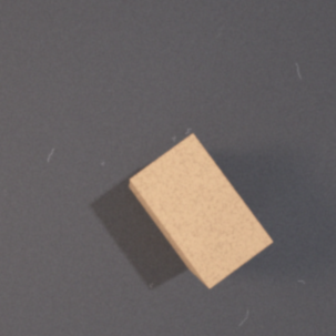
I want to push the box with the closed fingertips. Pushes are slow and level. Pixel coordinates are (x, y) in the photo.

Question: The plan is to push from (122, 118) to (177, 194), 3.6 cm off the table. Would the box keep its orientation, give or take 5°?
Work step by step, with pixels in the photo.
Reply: In the photo, it goes mostly down.
The center of mass is at (190, 210).
The push's line passes through the center of mass.
Pushing down, through the center of mass, slides it with almost no turn.
Answer: Yes.
